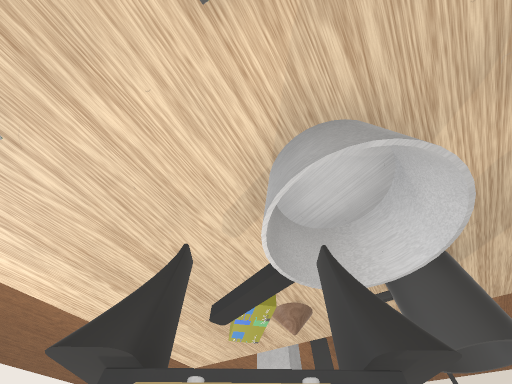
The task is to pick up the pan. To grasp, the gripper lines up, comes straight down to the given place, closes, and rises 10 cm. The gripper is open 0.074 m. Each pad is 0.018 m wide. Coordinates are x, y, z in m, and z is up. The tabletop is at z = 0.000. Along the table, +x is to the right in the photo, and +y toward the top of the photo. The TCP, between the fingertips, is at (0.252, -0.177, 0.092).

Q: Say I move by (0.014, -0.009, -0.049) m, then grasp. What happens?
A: It's held firmly, and lifts cleanly.

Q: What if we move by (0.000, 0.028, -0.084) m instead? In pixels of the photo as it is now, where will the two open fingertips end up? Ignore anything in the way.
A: (211, 151) and (299, 152)

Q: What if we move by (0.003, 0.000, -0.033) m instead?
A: (207, 215) and (311, 216)

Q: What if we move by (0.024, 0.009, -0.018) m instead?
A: (234, 220) and (352, 222)

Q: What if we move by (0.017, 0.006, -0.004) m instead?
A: (220, 241) and (348, 242)
